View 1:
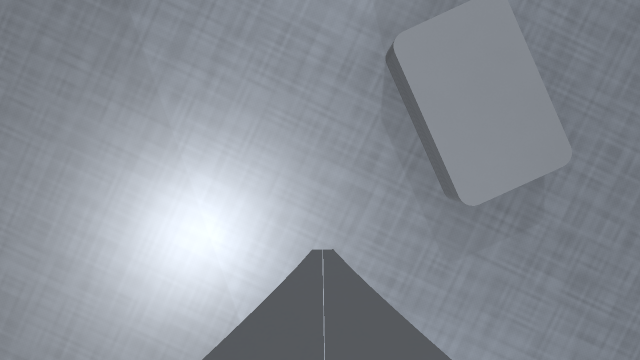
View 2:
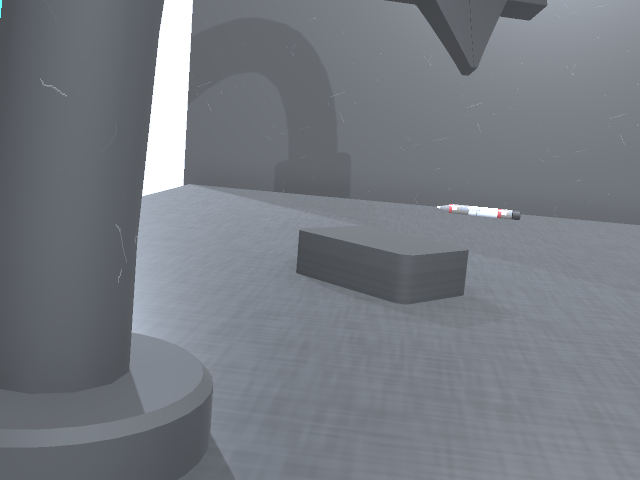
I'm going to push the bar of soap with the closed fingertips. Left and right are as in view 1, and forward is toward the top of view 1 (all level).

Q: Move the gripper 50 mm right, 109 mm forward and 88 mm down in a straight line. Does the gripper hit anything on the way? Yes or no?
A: No
